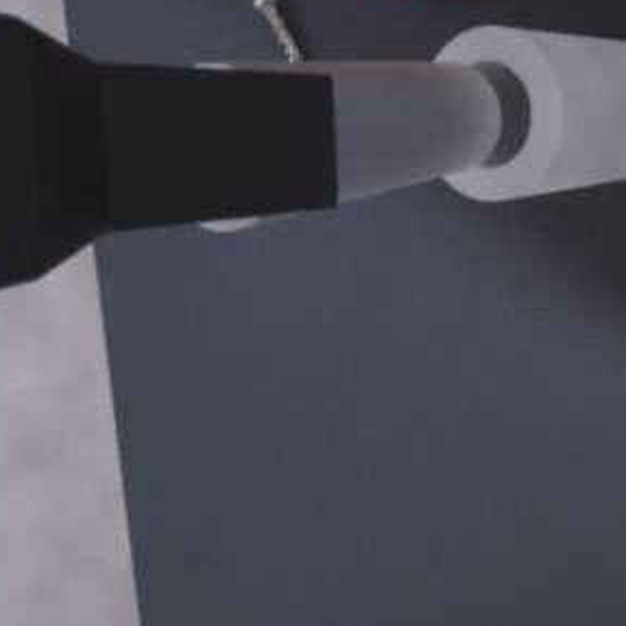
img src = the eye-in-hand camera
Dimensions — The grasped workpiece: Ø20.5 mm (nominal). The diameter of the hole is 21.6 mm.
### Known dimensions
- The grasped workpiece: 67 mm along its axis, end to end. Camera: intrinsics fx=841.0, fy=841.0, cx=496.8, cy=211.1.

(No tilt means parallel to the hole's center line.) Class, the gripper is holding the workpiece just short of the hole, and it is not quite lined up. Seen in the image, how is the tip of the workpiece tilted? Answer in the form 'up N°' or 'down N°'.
up 3°
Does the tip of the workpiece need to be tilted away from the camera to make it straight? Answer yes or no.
no
